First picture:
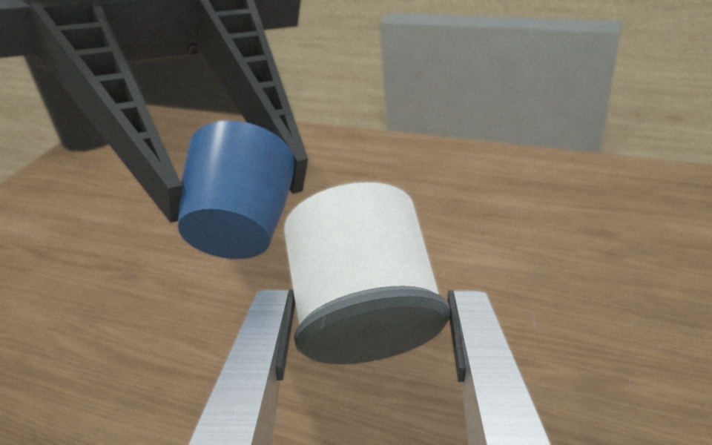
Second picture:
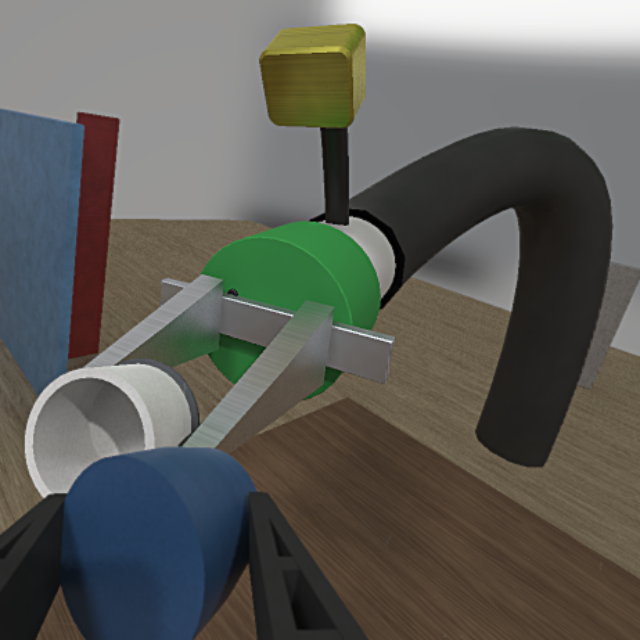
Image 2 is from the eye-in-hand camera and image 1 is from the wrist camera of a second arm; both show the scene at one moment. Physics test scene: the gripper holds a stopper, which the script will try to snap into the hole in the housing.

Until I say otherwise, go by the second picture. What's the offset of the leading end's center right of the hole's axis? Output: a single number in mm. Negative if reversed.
29.9
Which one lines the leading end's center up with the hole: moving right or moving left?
Left
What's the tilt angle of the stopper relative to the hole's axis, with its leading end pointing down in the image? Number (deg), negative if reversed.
1
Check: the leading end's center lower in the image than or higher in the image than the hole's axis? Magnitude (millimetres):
10.6 mm lower
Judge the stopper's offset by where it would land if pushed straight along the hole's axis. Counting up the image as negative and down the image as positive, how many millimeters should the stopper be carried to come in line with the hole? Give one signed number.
-10.6 mm
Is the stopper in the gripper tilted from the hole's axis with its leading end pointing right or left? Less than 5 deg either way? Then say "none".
Right
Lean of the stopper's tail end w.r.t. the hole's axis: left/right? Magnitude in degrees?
16 deg left
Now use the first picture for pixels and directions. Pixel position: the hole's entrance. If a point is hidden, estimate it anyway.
(349, 221)
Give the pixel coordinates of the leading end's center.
(224, 235)
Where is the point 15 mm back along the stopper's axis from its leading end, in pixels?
(235, 188)
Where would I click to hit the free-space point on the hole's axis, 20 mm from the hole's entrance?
(335, 158)
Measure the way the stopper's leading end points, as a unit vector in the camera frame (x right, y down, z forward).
[-0.07, 0.83, -0.56]
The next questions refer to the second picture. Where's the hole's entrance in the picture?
(87, 441)
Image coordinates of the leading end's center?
(209, 508)
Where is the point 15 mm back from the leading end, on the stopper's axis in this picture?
(164, 534)
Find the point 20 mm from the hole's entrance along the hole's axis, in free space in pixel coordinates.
(30, 463)
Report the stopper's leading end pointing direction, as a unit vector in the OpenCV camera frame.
[0.51, 0.16, 0.85]
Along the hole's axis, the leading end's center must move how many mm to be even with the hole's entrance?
3.3 mm
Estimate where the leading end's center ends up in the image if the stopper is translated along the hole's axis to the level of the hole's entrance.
(213, 503)
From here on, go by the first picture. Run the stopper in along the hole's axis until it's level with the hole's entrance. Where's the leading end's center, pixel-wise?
(225, 246)
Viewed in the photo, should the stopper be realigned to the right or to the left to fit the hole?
Right
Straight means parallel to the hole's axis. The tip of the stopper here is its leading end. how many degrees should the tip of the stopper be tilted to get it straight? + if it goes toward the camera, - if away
-3°
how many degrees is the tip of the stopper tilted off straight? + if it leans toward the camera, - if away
+3°
